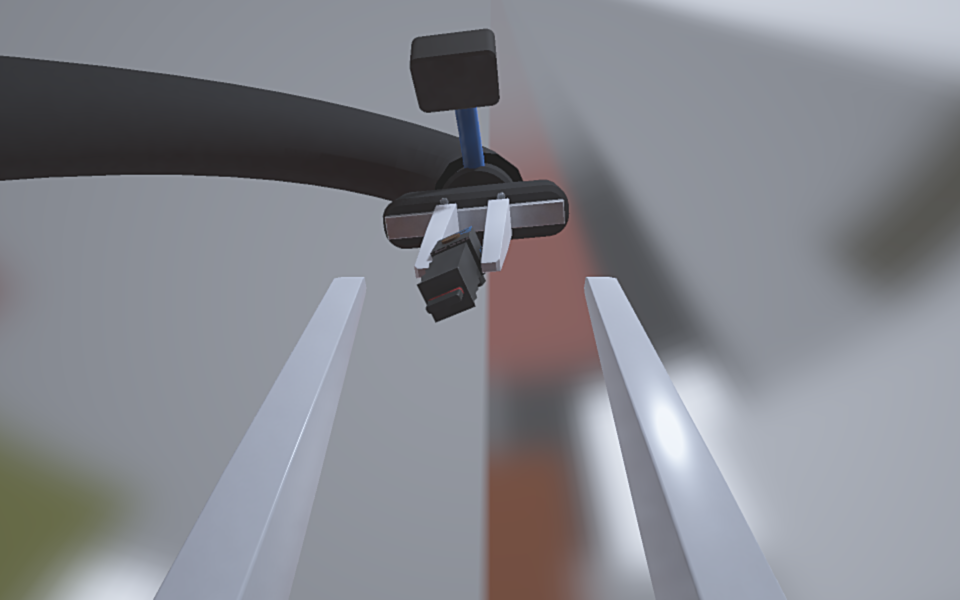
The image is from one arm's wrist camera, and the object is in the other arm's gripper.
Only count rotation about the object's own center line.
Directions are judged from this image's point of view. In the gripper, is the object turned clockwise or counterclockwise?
counterclockwise
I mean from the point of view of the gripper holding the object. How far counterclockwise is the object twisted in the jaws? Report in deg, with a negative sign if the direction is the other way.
-18
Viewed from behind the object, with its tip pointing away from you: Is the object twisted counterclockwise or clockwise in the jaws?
clockwise
